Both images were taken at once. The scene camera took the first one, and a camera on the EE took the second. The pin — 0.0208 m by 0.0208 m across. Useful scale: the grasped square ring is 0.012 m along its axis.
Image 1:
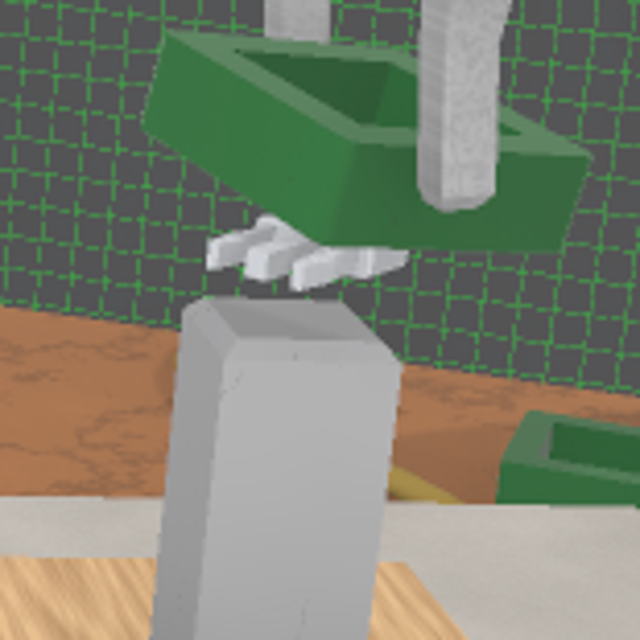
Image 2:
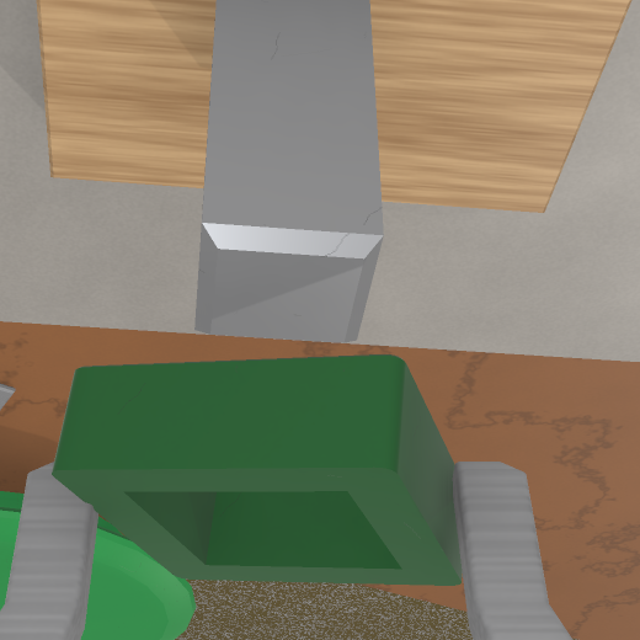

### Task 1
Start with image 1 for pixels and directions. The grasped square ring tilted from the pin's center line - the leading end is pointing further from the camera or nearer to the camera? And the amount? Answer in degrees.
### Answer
3 degrees further
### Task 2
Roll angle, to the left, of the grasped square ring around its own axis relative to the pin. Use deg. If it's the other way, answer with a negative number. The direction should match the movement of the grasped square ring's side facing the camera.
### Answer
-23
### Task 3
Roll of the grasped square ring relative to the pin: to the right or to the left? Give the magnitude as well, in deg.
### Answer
23 degrees right
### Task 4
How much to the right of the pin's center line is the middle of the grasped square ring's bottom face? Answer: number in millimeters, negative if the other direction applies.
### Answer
4.6
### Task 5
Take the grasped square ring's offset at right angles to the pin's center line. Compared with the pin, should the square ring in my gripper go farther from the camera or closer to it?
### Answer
It should go closer to the camera.
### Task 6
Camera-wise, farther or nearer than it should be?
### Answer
Farther
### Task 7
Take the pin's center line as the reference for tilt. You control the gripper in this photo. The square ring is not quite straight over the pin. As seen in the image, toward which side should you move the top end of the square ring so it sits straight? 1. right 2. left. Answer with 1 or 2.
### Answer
2
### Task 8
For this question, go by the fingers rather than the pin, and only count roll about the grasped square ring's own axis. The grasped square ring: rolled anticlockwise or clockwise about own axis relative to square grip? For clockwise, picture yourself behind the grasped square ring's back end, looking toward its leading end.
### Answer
anticlockwise
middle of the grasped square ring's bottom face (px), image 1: [347, 190]
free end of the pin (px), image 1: [292, 319]
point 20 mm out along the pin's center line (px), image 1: [311, 151]
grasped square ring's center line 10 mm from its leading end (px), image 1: [372, 108]
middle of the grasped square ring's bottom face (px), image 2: [281, 431]
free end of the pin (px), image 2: [284, 298]
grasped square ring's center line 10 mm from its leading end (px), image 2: [271, 514]
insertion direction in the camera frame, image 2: [0.01, -0.79, 0.61]
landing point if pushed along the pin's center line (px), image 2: [282, 322]
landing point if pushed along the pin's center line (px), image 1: [332, 319]
